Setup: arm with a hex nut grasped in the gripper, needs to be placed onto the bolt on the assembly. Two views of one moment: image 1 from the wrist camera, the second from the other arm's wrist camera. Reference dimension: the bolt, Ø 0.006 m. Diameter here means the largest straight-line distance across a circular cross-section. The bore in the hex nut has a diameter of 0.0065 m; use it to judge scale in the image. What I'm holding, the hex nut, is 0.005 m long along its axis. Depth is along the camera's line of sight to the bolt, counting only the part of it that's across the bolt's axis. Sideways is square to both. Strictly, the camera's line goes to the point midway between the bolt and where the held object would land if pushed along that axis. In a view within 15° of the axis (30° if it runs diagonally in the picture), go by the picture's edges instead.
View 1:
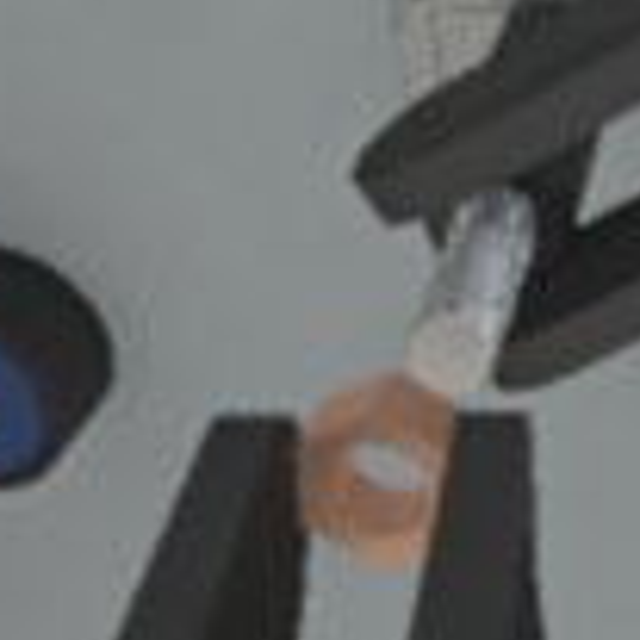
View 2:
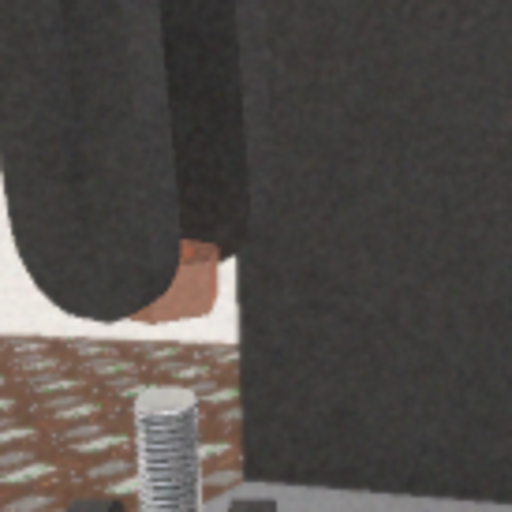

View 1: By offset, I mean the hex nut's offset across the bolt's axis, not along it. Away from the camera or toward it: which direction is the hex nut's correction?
Toward the camera.

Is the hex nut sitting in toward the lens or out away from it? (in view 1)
out

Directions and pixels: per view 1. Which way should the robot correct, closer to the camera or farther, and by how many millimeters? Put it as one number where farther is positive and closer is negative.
-1.6 mm

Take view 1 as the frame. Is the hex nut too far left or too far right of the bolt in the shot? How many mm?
Left, 1.1 mm
